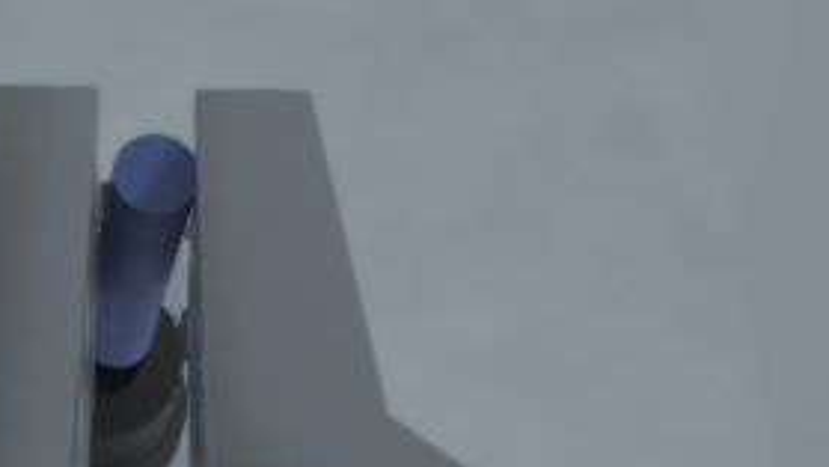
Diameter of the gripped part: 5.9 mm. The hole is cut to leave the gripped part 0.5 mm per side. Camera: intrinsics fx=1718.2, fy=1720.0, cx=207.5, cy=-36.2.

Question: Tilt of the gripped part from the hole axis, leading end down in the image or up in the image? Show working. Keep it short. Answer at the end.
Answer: Leading end at (116,332)
30 mm back along its center line: (155,178)
If it were straight, that would be at (130,209)
The difference has a component of 31.6 px up in the image
At about 14.19 px/mm, that's 31.6 / 14.19 = 2.2 mm
Its rear end leans asin(2.2 / 30) = 4° that way, so its leading end points down in the image
Answer: down
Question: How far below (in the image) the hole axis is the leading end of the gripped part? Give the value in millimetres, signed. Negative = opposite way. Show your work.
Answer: Leading end at (116,332), hole at (101,355)
Gap along the axis ≈ 11.5 mm
Pushed straight in, it lands at (113,367)
Its miss has a component of 11.9 px down in the image
Scale that way ≈ 11.3 px/mm
Offset = 11.9 / 11.3 = 1.1 mm
Answer: 1.1
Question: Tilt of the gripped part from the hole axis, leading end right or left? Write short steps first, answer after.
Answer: Leading end at (116,332)
30 mm back along its center line: (155,178)
If it were straight, that would be at (130,209)
The difference has a component of 24.3 px right
At about 14.94 px/mm, that's 24.3 / 14.94 = 1.6 mm
Its rear end leans asin(1.6 / 30) = 3° that way, so its leading end points left
Answer: left
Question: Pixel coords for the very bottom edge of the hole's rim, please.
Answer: (100,394)
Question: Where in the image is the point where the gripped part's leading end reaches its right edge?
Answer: (152,333)
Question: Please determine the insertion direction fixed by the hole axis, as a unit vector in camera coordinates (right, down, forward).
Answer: [-0.08, 0.46, 0.88]
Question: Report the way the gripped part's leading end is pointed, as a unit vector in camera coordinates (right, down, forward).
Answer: [-0.13, 0.52, 0.84]
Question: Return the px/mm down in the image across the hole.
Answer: 11.3
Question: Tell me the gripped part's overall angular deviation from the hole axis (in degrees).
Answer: 5
